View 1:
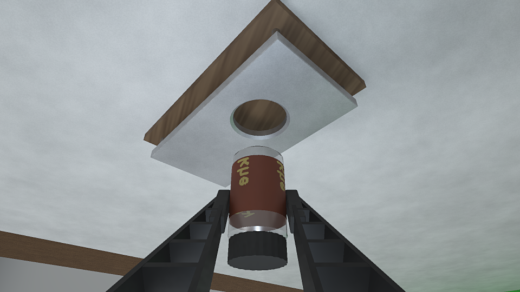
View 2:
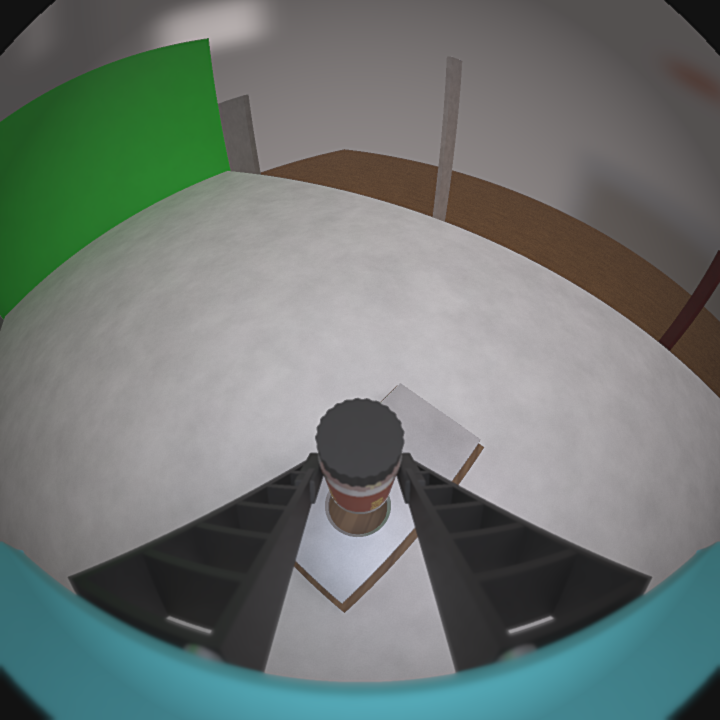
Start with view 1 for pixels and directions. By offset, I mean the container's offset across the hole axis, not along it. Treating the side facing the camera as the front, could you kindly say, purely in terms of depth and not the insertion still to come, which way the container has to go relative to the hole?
Toward the front

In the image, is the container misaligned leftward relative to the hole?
Yes

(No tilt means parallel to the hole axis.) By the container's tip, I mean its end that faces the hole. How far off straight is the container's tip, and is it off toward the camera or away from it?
2°, toward the camera
